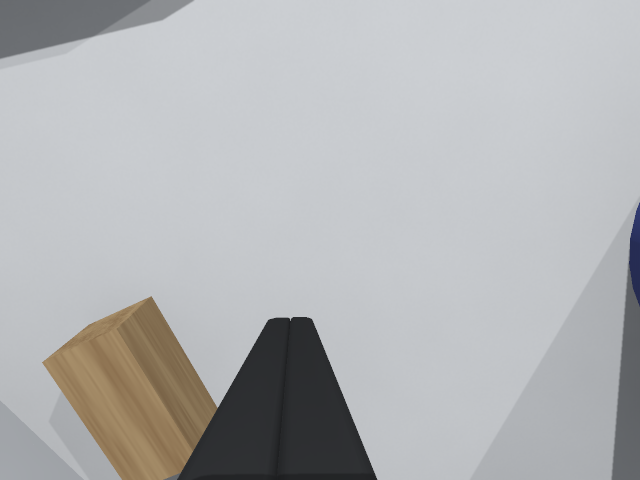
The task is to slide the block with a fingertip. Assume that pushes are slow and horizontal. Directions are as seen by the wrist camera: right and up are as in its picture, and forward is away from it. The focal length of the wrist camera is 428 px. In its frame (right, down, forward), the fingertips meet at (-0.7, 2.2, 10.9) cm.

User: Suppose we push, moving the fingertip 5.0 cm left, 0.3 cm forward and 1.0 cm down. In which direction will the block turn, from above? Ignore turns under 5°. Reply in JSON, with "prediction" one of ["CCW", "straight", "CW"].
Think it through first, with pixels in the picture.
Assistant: The push goes from (291, 327) to (101, 364).
In the picture, it goes mostly left.
The center of mass is at (141, 390).
The push's line passes above the center of mass.
Pushing left, above the center of mass, turns it counterclockwise.
Answer: {"prediction": "CCW"}
